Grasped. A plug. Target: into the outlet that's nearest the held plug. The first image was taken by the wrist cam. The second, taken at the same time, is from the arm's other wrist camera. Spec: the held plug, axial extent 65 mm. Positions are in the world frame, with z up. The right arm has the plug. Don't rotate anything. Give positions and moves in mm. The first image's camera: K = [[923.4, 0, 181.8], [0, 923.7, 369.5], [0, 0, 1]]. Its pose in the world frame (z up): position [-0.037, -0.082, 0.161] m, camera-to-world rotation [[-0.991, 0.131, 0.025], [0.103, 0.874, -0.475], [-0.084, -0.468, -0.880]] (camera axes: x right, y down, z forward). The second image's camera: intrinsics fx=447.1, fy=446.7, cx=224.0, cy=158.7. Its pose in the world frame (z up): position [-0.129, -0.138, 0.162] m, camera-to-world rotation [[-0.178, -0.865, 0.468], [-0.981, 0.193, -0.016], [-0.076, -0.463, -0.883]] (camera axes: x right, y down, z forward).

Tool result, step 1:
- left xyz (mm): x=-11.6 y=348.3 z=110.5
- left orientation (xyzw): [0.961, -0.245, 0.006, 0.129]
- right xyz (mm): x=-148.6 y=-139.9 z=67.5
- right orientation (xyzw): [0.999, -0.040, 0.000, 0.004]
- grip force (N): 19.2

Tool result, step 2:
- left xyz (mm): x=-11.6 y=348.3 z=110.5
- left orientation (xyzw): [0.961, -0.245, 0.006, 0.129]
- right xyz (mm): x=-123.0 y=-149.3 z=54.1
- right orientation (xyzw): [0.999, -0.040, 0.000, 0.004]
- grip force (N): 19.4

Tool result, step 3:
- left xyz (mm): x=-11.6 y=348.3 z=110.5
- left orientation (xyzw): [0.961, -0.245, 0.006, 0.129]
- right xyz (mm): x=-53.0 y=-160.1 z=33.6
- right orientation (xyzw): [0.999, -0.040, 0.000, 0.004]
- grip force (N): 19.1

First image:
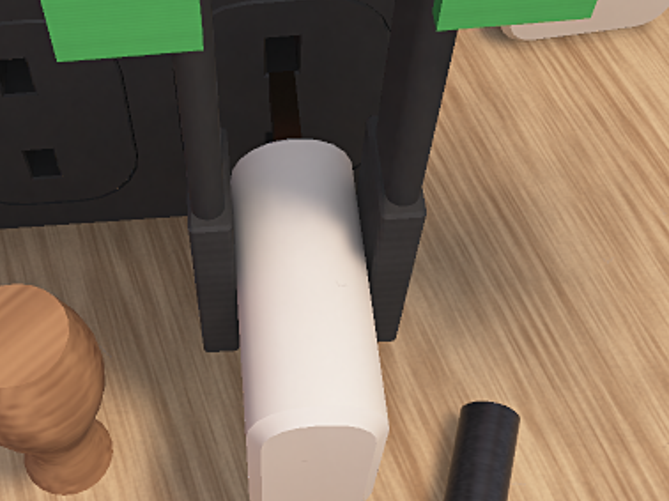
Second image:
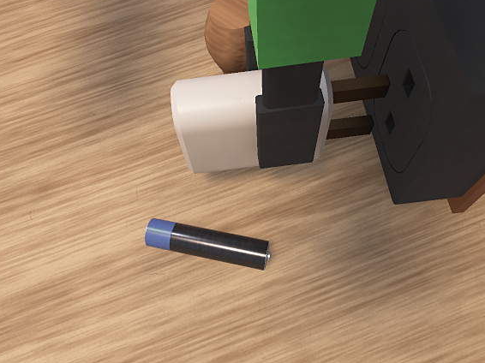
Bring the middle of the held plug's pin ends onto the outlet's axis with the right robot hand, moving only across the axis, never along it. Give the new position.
x=-53.6 y=-160.1 z=33.6
